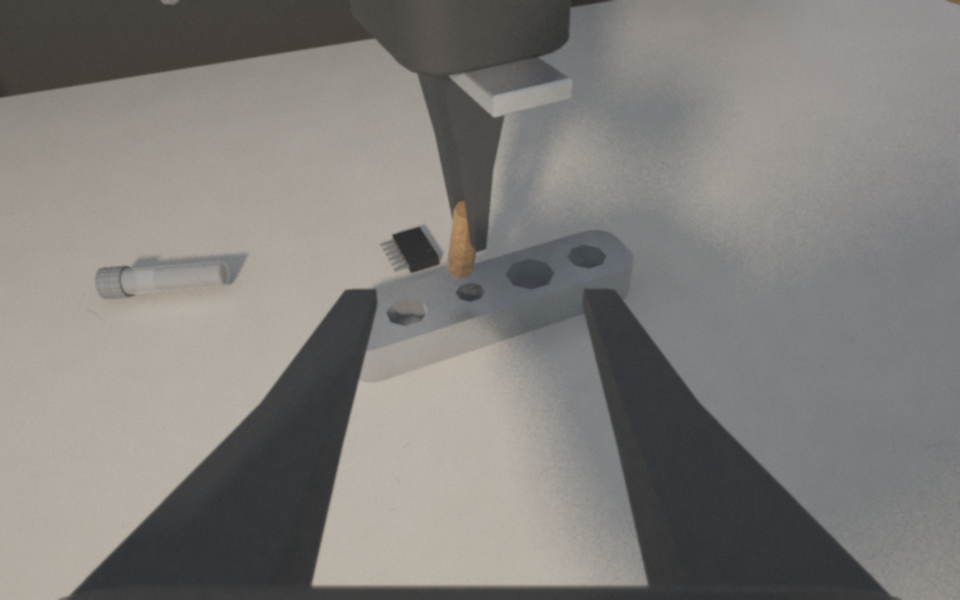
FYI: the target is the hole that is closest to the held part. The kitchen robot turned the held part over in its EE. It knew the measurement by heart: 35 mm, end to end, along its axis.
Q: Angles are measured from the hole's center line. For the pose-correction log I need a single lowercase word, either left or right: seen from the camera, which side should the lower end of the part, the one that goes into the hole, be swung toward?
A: right

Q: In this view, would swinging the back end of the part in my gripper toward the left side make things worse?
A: No

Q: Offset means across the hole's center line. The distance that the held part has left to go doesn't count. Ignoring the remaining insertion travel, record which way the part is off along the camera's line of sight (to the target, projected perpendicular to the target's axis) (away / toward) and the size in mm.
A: Toward, 1.6 mm

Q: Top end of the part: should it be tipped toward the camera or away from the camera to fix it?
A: away

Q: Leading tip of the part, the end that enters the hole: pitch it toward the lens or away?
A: Toward the lens

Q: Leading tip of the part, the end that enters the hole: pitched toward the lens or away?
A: Away

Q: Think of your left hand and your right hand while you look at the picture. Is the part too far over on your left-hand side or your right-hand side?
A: It's too far over on the left-hand side.
